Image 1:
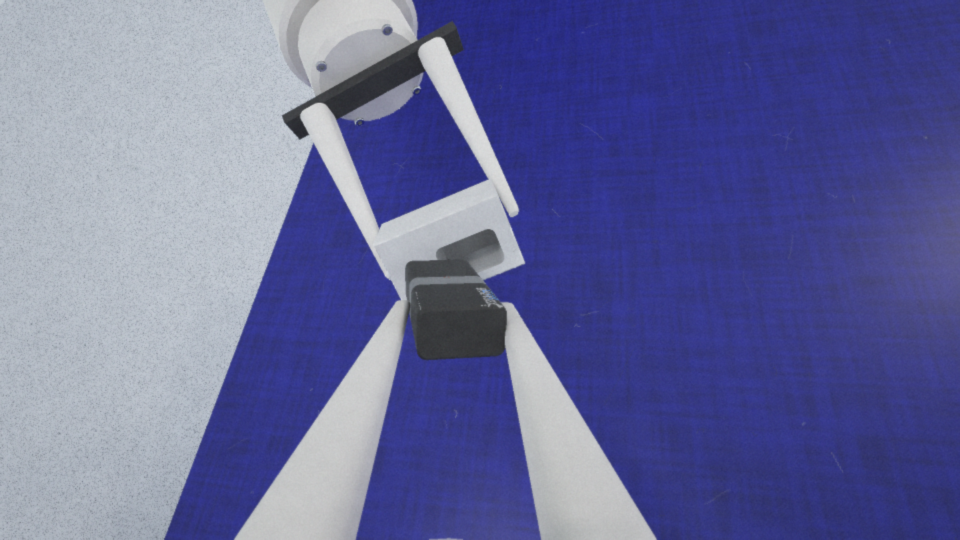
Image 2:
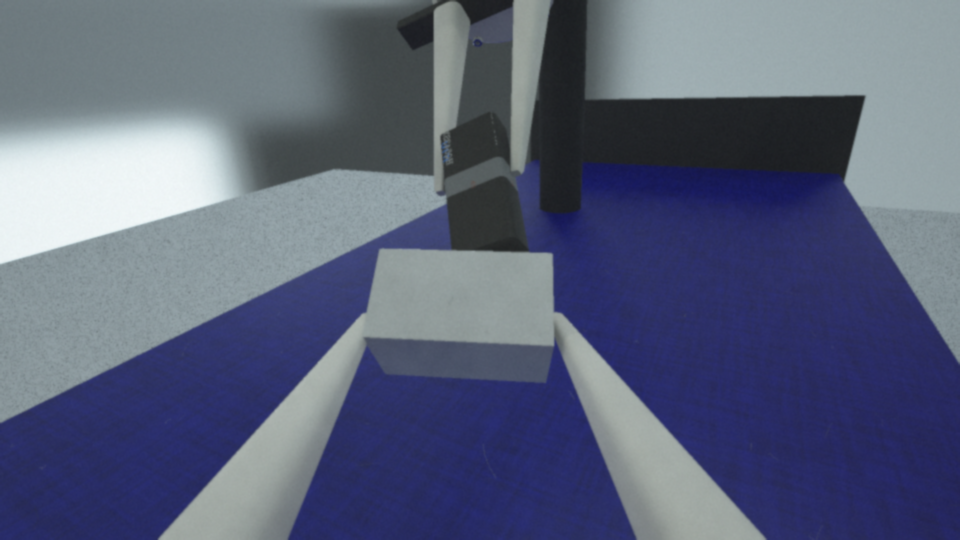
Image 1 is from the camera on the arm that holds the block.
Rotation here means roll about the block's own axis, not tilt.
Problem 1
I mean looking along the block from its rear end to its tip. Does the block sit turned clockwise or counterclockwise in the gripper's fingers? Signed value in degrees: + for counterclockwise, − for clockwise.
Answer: 1
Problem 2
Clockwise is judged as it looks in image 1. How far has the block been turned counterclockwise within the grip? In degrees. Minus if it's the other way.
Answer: 1
